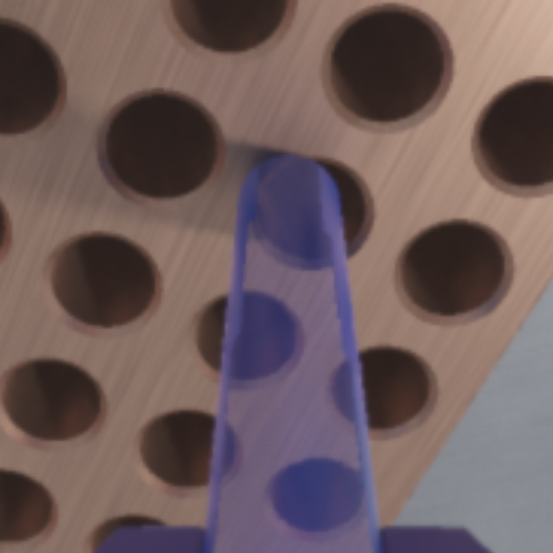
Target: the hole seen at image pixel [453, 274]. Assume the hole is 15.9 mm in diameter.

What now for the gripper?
Swing the gripped part's rear end 5° to the far side, pivoting on its tip. Shift the gripped part 22.0 mm right and 17.4 mm to the far side. Then push it straight in.
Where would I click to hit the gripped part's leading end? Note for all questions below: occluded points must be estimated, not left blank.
(288,201)
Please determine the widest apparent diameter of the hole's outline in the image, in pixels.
106 px
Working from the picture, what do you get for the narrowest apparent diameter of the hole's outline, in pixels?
91 px
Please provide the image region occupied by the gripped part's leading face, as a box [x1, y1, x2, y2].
[243, 158, 333, 244]
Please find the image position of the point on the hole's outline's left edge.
(402,284)
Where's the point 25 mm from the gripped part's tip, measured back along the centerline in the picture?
(289,268)
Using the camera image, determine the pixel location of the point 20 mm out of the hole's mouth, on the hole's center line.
(474,342)
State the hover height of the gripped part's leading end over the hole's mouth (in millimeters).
0.7 mm
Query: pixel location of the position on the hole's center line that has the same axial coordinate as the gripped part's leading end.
(454,276)
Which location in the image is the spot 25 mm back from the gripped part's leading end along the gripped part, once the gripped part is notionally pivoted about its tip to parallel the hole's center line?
(293,283)
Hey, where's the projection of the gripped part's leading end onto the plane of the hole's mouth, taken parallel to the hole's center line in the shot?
(288,199)
